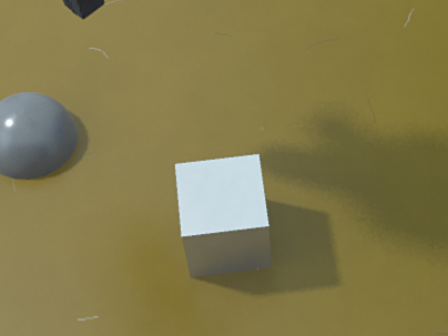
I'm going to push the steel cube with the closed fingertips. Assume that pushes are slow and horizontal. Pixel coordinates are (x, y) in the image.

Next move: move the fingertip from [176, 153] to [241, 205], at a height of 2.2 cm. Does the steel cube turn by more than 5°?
Yes
